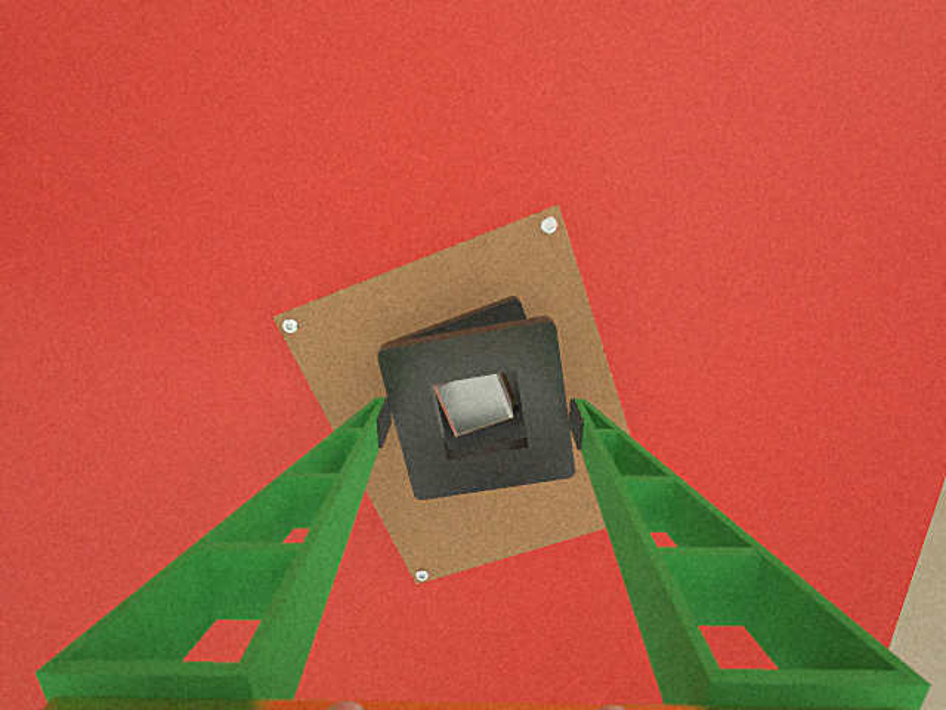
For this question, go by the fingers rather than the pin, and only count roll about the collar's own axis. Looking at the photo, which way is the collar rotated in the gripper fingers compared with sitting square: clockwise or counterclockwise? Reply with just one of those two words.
counterclockwise
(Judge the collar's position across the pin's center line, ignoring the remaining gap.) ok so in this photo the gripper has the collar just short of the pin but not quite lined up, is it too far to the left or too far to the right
too far to the right
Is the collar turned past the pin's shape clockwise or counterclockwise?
clockwise
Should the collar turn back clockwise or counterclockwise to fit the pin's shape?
counterclockwise
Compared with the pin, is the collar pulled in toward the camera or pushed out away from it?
Pulled in
